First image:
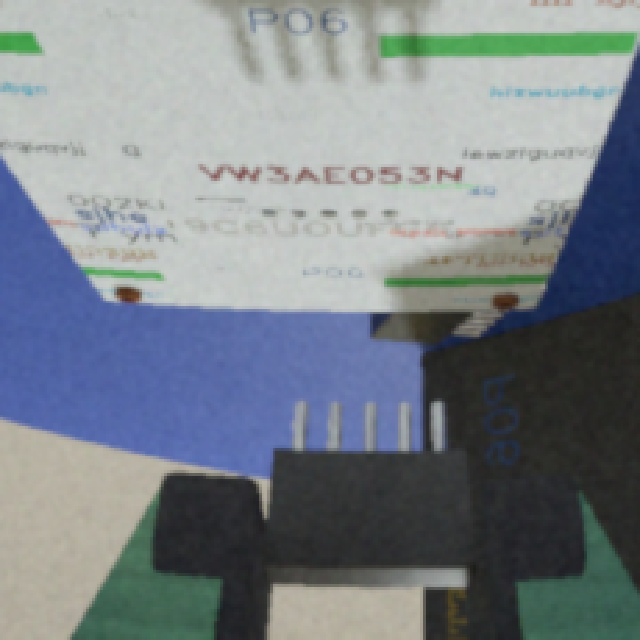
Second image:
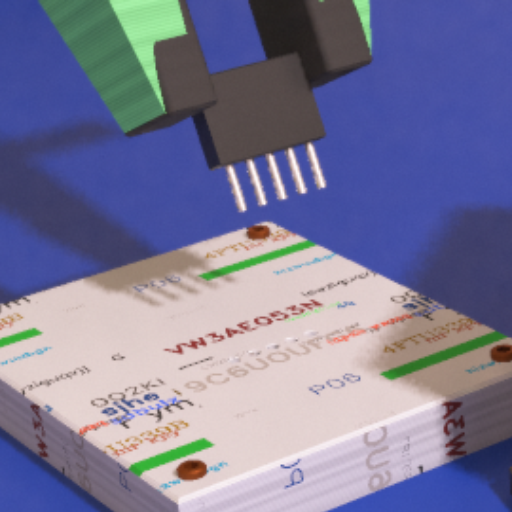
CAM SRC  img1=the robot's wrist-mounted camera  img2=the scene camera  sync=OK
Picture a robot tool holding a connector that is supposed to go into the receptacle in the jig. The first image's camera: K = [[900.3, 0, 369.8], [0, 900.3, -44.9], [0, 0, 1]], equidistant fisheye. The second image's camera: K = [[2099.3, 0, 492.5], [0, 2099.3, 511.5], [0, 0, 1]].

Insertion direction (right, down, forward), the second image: [0.06, 0.87, 0.48]
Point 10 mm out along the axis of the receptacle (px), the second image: (265, 287)
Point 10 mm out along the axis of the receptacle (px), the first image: (325, 294)
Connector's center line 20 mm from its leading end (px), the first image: (368, 574)
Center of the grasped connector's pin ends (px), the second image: (283, 199)

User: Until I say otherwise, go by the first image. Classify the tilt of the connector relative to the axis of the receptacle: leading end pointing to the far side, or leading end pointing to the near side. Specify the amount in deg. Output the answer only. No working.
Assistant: Far side, 24 degrees

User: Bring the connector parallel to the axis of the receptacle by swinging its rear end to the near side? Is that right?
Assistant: No
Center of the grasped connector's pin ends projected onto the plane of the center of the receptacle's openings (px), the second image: (299, 336)
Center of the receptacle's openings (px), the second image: (273, 346)
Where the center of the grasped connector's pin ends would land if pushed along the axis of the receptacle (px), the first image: (372, 213)
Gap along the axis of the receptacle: 23 mm

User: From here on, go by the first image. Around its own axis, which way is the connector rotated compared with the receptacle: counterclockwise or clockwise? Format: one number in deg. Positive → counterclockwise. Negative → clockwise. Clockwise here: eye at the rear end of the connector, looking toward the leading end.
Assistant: -1
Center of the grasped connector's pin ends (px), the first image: (370, 406)

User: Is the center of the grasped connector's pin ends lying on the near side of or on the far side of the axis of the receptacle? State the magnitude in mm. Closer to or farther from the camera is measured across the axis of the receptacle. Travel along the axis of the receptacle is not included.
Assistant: Near side, 1 mm
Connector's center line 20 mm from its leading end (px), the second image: (242, 70)
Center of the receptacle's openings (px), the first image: (328, 214)

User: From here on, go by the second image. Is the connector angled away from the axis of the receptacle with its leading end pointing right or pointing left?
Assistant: Right
